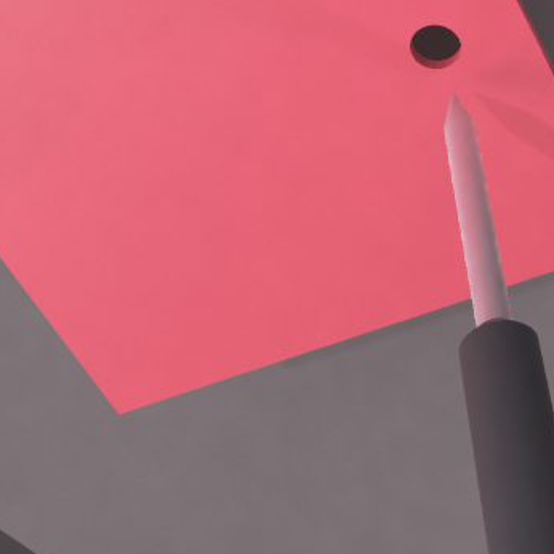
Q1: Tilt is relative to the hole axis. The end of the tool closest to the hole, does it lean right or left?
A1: It leans left.
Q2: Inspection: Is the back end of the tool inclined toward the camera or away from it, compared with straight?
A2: The back end is inclined 8° away from the camera.
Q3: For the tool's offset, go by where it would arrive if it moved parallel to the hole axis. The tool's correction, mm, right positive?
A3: -3 mm
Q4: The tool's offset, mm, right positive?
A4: 3 mm
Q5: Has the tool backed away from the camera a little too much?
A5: Yes
